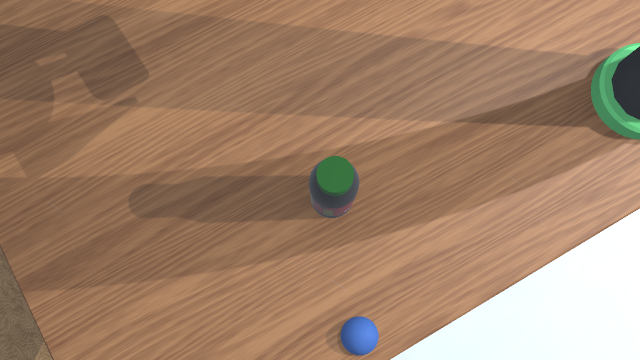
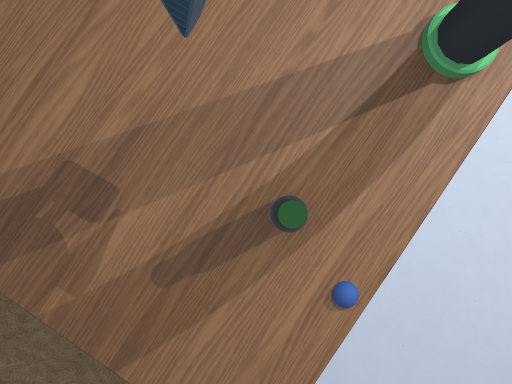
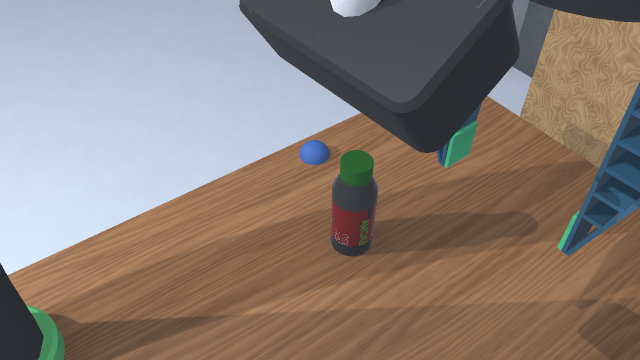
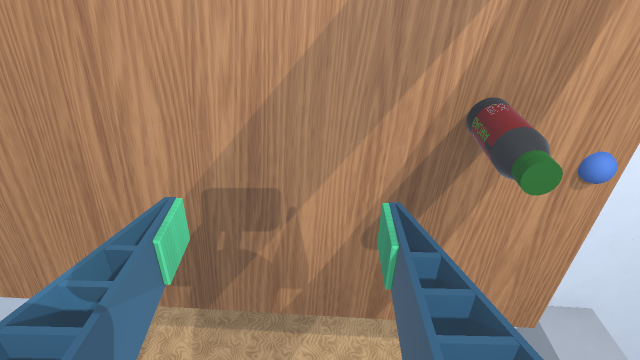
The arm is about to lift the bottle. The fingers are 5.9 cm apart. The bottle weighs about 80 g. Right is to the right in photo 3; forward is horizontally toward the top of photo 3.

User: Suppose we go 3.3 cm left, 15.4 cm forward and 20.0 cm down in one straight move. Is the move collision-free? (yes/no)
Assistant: no
